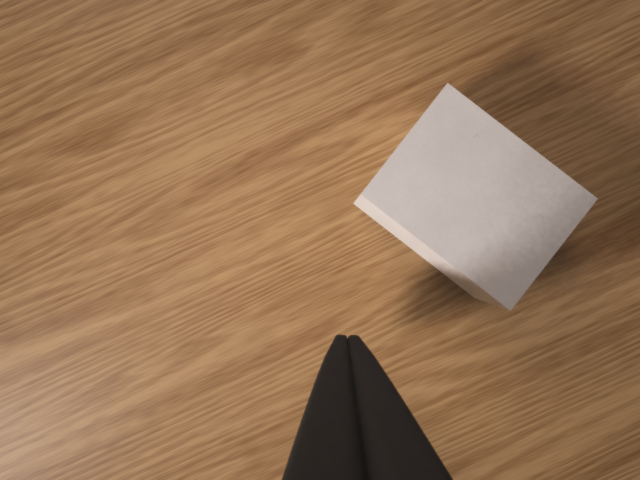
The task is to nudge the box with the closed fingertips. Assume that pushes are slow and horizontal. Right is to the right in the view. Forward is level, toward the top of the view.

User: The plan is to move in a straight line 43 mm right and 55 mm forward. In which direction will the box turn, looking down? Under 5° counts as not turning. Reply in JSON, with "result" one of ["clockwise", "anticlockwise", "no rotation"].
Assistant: {"result": "no rotation"}

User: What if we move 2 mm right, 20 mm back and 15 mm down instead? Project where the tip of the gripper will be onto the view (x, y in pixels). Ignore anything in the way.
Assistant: (348, 395)
